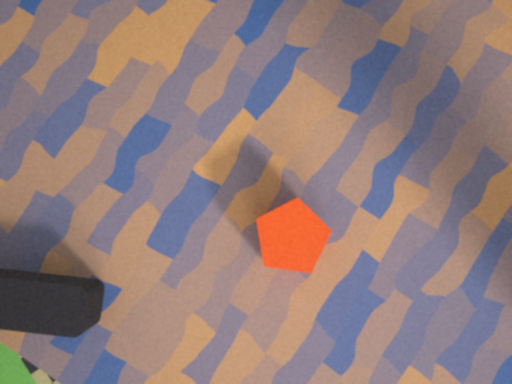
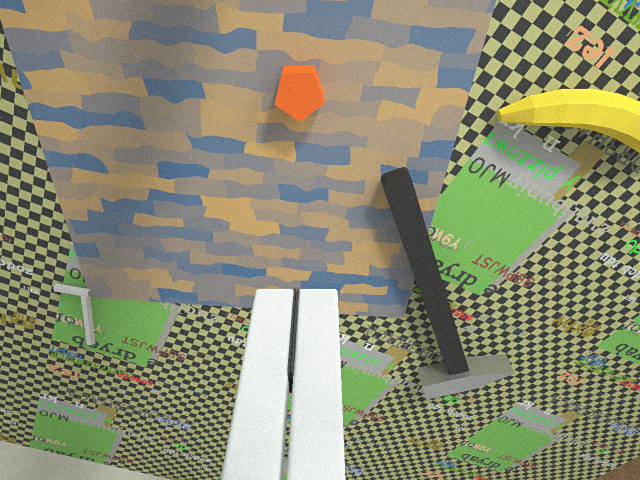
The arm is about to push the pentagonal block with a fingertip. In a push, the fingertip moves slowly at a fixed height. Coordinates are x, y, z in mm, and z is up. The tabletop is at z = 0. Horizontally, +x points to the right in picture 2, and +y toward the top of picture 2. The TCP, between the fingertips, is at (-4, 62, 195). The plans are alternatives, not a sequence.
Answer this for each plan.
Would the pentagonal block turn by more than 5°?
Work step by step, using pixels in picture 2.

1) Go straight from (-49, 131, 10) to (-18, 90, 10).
Center of mass: (299, 91)
Path: (236, 9) to (289, 77)
The line of the push goes through the center of mass.
That leaves almost no lever to turn it.
Answer: No

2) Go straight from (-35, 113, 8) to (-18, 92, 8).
Center of mass: (299, 91)
Path: (261, 40) to (288, 75)
The line of the push goes through the center of mass.
That leaves almost no lever to turn it.
Answer: No

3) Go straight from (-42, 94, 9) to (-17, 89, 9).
Center of mass: (299, 91)
Path: (252, 71) to (289, 80)
Looking along the push, its line passes 5 mm left of the center of mass.
Pushing on the left turns it clockwise.
Answer: Yes

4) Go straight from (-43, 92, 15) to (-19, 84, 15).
Center of mass: (299, 91)
Path: (250, 77) to (287, 89)
The line of the push goes through the center of mass.
That leaves almost no lever to turn it.
Answer: No
